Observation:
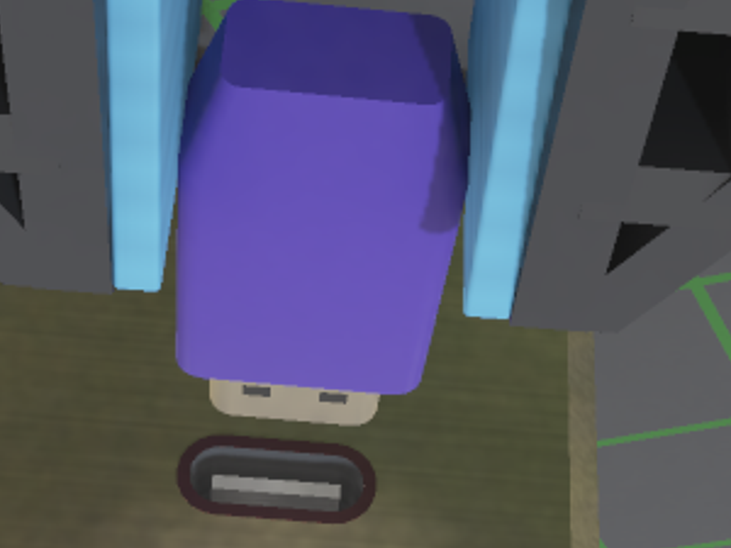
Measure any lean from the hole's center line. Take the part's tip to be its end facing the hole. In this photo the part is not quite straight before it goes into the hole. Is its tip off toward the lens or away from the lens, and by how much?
Away from the lens, 7°
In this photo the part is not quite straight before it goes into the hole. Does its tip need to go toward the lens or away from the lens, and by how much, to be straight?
Toward the lens, 7°
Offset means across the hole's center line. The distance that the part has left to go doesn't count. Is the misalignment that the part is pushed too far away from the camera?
Yes
